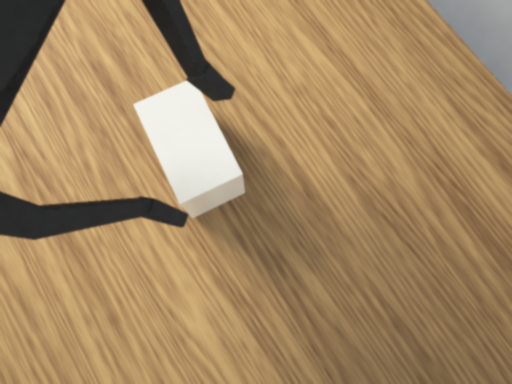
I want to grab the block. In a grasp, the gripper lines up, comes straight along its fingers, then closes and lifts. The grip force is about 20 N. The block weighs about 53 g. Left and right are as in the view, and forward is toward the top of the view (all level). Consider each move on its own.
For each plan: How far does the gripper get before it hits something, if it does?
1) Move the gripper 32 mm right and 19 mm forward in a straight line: All the way
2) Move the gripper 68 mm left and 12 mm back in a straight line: All the way
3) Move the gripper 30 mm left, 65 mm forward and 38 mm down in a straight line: About 25 mm
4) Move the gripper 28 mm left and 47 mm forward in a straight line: All the way
